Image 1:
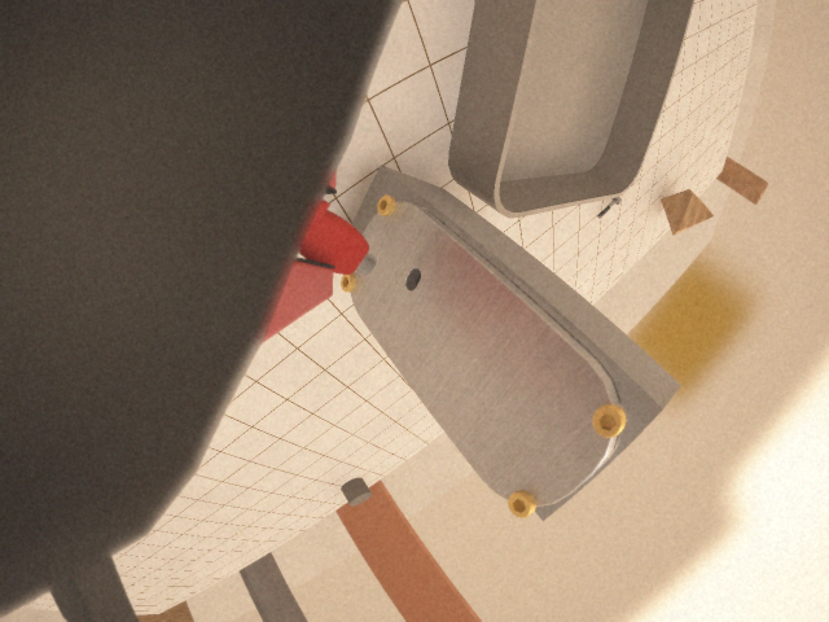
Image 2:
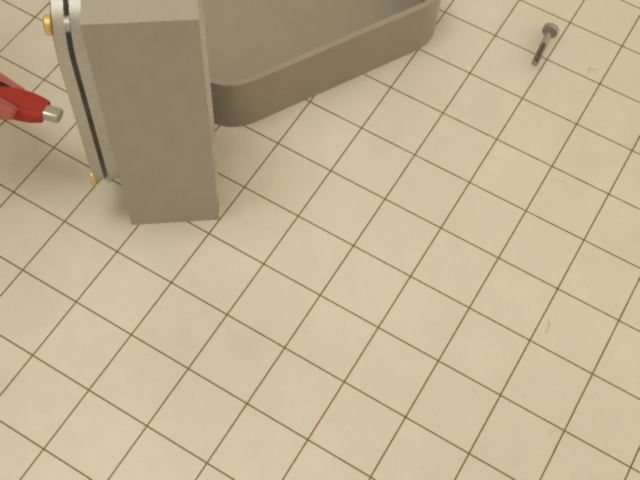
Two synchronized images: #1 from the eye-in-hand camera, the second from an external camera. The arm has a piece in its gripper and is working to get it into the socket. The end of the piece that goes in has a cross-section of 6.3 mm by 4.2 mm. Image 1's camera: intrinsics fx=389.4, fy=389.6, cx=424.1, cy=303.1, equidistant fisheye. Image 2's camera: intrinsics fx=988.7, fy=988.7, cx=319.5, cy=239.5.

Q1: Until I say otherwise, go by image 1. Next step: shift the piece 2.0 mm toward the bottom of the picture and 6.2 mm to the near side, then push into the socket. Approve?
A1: No. Tilt the piece's tail end 15° toward the bottom of the picture and 13° to the far side, pivoting on its tip. Turn it 7° clockwise, as seen from its tail end. Then make that move, and guide it straight in.
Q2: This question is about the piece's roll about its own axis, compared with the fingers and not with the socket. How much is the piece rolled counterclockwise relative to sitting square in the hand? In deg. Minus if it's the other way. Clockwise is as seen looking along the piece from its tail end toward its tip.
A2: -33
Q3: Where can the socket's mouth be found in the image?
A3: (412, 279)
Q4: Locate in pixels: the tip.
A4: (368, 265)
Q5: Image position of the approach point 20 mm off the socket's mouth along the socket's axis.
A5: (352, 271)
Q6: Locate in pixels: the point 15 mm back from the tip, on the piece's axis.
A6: (332, 243)
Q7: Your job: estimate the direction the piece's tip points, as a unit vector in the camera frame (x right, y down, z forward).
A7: [0.45, 0.27, 0.85]
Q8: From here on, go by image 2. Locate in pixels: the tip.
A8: (60, 116)
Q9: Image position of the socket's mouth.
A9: (86, 101)
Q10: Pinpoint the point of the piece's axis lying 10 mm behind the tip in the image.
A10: (34, 109)
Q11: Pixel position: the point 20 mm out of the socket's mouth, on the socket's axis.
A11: (31, 104)
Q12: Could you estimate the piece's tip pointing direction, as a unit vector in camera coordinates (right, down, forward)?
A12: [0.96, 0.27, -0.03]
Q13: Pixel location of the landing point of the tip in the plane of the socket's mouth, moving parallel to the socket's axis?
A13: (89, 114)
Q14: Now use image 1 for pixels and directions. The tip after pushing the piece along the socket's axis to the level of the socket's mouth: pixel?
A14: (398, 270)
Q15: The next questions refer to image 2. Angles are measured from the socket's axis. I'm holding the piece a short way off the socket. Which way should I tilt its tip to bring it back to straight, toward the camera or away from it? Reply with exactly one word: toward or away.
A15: away
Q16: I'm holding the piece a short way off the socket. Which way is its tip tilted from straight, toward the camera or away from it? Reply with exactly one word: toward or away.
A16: toward
